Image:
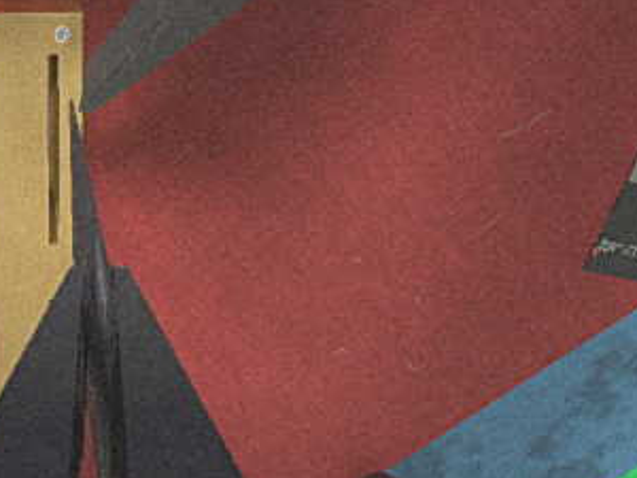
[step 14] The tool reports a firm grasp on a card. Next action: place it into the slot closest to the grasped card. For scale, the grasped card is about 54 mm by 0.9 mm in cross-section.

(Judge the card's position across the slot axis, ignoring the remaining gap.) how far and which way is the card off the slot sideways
3 mm right
